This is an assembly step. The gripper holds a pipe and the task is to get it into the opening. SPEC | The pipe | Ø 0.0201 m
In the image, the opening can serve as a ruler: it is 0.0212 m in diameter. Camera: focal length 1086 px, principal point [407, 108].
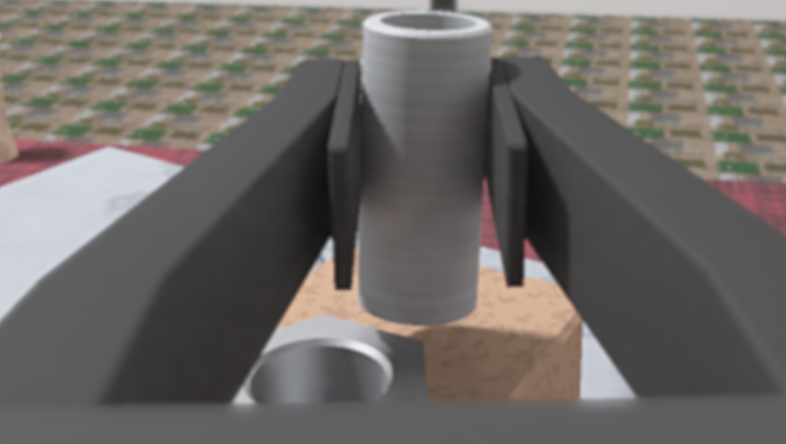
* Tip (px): [417, 299]
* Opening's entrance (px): [318, 375]
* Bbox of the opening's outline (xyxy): [249, 340, 386, 415]
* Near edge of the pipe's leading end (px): [421, 326]
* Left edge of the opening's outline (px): [249, 378]
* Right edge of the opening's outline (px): [386, 373]
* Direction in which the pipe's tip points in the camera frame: [-0.03, 0.97, 0.26]
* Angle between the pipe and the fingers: 93°
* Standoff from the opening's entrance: 4.7 mm
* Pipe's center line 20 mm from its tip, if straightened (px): [415, 187]
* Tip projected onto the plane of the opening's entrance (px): [417, 323]
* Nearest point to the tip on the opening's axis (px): [316, 349]
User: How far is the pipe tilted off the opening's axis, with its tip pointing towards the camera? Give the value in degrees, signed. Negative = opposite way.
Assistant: 3
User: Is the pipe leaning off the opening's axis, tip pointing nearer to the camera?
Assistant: Yes
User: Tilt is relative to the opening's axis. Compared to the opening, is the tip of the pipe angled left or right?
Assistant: Left.
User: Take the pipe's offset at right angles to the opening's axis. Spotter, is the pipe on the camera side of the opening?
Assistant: No
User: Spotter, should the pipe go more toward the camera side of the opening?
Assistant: Yes
